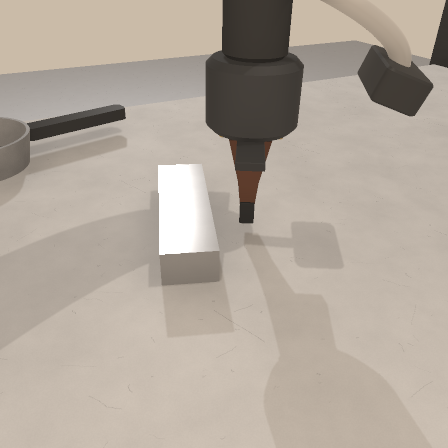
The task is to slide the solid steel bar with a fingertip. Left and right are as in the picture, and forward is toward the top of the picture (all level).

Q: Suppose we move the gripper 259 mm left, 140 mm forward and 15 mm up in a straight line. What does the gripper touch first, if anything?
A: The solid steel bar
